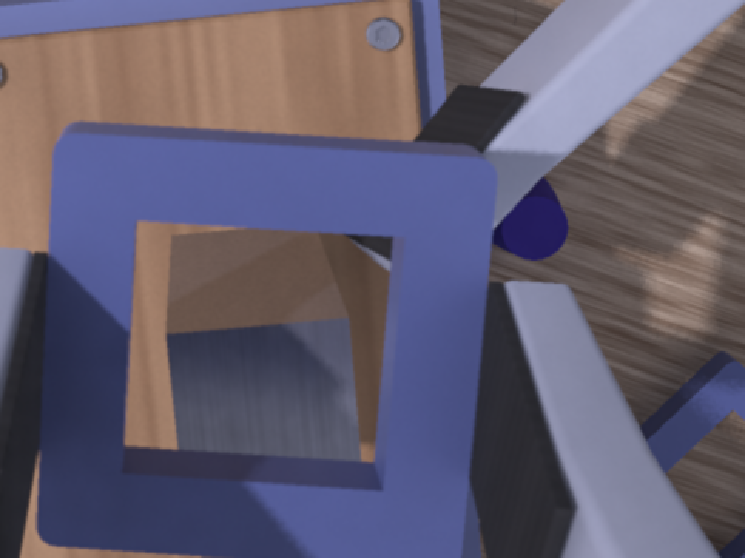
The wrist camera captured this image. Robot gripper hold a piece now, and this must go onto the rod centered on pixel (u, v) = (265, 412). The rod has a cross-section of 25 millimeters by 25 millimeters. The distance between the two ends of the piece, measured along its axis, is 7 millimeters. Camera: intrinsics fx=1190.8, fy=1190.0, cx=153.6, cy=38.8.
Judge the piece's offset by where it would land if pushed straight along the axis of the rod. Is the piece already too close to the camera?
Yes
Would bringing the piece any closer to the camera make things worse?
Yes
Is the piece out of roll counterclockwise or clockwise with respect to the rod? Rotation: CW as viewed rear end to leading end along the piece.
Clockwise
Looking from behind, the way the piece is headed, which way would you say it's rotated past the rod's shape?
Clockwise.
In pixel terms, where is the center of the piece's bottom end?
[257, 334]
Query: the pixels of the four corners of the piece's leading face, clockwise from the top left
[60, 119], [484, 145], [447, 542], [42, 514]
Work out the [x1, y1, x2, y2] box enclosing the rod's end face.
[165, 317, 364, 505]
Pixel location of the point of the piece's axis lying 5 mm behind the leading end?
[259, 351]
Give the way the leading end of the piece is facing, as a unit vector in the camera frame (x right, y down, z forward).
[0.03, -0.13, 0.99]
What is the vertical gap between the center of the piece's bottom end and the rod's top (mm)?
20.2 mm
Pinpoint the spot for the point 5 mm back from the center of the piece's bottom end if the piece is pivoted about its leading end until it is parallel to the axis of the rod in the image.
[259, 351]
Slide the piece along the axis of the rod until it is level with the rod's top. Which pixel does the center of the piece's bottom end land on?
[249, 278]
